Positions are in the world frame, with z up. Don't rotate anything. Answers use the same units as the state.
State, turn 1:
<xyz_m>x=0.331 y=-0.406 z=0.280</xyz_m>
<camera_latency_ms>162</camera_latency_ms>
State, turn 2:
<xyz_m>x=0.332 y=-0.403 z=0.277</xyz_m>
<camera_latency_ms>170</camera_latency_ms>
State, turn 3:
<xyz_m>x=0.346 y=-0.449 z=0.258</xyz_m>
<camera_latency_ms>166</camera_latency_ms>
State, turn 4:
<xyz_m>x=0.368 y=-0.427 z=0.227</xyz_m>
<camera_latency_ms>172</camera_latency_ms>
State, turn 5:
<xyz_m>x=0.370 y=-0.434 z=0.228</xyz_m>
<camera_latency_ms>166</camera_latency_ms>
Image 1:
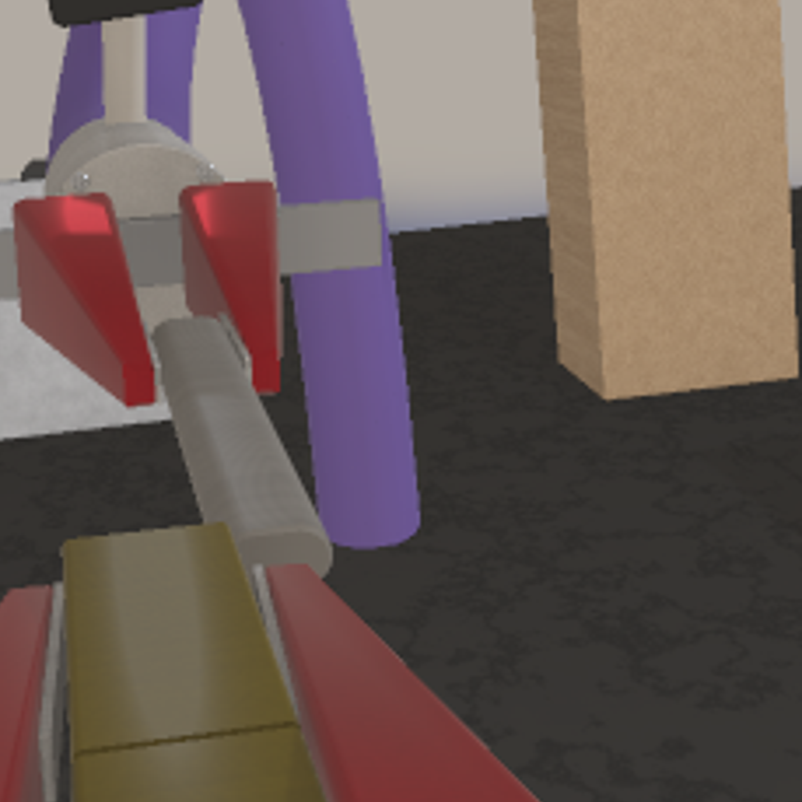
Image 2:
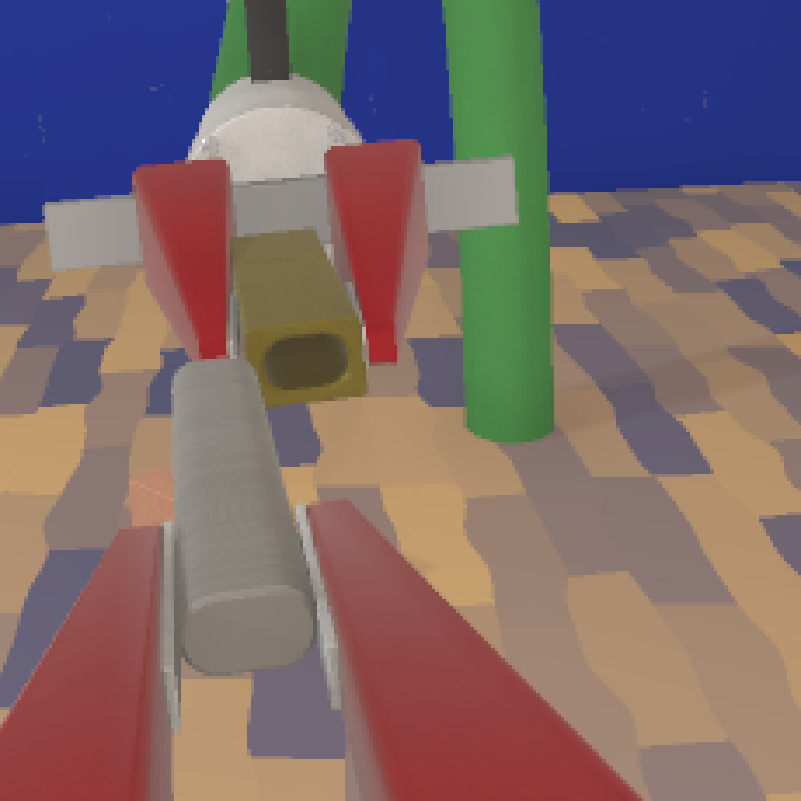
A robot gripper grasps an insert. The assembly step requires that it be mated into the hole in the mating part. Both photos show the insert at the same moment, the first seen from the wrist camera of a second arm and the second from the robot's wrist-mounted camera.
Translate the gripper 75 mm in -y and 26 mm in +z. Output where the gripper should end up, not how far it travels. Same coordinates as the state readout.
x=0.370 y=-0.509 z=0.254
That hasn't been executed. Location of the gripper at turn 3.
x=0.346 y=-0.449 z=0.258
